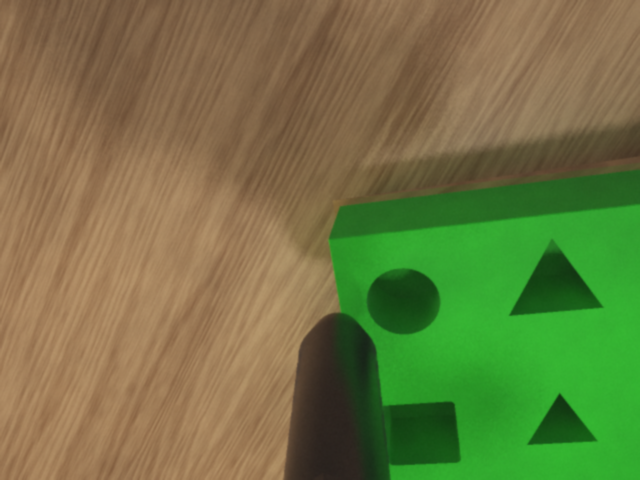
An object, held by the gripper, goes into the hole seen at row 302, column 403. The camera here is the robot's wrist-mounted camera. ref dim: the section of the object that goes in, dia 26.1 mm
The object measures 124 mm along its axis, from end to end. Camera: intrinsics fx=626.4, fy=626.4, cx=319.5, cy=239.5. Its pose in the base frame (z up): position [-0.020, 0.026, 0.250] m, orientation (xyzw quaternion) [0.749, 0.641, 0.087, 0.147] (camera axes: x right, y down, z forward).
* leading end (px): [337, 333]
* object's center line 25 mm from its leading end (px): [337, 371]
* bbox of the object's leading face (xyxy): [314, 312, 361, 354]
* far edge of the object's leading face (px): [335, 354]
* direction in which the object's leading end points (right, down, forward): [0.03, -0.34, 0.94]
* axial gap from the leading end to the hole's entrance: 11.4 mm
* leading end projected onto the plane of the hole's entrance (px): [340, 319]
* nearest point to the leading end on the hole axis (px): [402, 316]
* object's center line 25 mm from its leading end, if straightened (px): [329, 371]
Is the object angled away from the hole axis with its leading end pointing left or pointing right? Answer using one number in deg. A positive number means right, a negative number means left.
-5.9
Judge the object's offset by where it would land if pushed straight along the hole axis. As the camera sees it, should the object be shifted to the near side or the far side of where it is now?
the near side
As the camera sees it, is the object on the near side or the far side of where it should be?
the far side
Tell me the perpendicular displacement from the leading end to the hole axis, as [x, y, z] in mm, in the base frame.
[-4.6, 23.6, 1.8]
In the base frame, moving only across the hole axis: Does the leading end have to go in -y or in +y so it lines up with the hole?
+y
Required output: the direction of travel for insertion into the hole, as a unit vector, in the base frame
[0.00, 0.07, -1.00]
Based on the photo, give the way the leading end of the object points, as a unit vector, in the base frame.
[-0.01, -0.03, -1.00]
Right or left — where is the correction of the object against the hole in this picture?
Right
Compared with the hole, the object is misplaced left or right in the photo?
Left
